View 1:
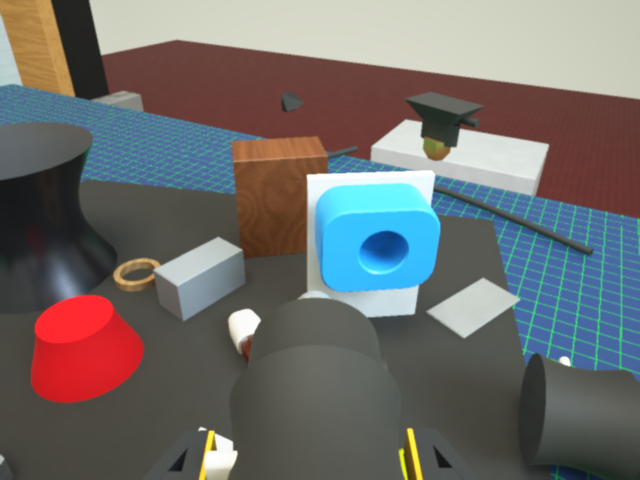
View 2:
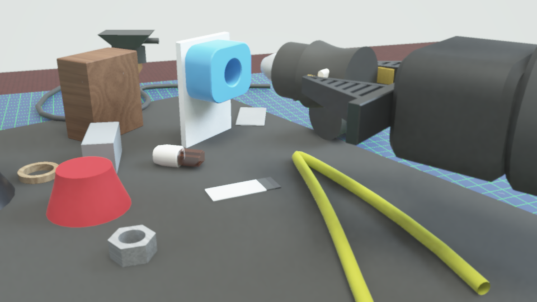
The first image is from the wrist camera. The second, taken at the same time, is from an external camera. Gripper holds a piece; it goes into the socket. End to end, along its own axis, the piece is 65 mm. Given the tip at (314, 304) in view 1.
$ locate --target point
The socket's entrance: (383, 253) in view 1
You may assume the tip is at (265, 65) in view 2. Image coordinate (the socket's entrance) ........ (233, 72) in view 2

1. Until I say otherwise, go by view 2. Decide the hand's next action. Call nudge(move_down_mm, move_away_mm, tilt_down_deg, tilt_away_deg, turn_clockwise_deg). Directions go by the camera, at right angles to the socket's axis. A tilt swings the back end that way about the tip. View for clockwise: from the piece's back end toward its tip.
nudge(7.7, 36.2, -1, 5, 0)
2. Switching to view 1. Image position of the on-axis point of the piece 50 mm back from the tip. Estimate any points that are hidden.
(315, 467)
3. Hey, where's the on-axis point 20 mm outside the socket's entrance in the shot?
(395, 283)
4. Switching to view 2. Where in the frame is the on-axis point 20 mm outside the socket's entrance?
(256, 76)
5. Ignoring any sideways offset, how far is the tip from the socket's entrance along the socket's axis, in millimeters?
50 mm
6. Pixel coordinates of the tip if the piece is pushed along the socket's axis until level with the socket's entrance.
(202, 56)
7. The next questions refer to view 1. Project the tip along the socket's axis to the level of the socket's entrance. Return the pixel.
(301, 219)
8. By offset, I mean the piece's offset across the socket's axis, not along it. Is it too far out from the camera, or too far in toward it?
Too far in toward the camera, 25 mm.
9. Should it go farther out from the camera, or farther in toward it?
Farther out from the camera, 25 mm.
